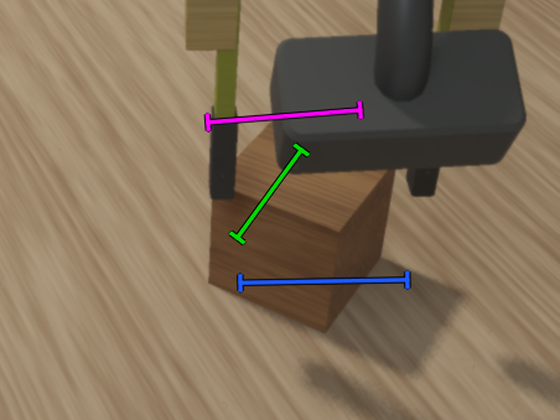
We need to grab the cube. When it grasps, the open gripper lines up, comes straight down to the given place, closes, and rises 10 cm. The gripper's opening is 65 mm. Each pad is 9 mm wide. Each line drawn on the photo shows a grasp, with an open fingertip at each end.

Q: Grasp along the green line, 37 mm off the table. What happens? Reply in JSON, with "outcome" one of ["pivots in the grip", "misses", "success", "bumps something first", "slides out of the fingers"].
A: {"outcome": "success"}
